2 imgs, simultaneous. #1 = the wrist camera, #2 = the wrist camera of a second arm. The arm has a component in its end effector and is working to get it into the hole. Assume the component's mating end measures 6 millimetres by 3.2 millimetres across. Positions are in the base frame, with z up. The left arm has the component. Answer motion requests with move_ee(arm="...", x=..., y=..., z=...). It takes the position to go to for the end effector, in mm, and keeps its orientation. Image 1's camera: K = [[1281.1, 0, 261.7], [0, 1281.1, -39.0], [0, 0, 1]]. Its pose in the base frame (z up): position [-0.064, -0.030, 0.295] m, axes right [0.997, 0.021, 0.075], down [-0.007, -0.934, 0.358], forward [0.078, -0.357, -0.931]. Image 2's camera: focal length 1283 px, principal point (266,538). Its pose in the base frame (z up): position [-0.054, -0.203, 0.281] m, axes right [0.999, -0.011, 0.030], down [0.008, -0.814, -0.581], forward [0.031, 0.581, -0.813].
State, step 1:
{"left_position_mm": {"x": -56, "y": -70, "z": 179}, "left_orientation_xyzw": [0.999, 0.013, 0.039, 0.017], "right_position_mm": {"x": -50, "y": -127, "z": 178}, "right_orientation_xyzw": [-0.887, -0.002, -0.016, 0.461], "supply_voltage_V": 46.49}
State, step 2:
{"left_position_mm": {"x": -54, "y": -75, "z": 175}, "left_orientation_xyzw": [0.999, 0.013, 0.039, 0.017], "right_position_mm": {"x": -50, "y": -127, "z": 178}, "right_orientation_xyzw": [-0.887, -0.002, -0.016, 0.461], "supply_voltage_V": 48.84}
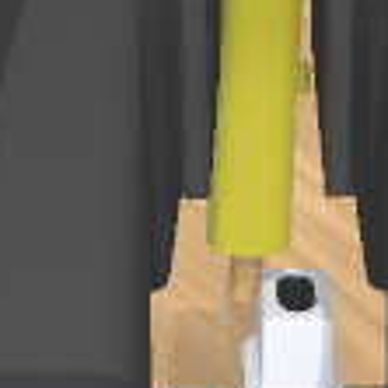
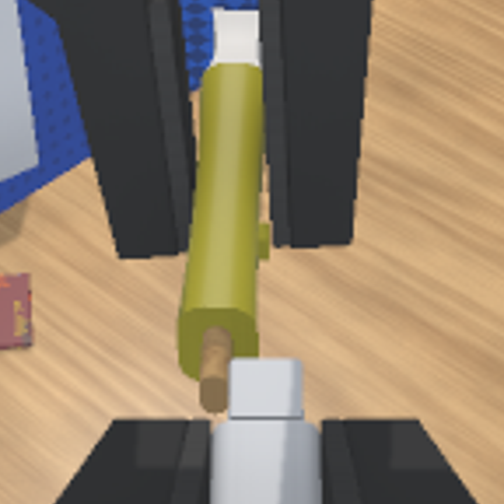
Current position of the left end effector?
{"x": -54, "y": -75, "z": 175}
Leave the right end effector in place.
move_ee(arm="right", x=-50, y=-127, z=178)
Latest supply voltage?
48.84 V
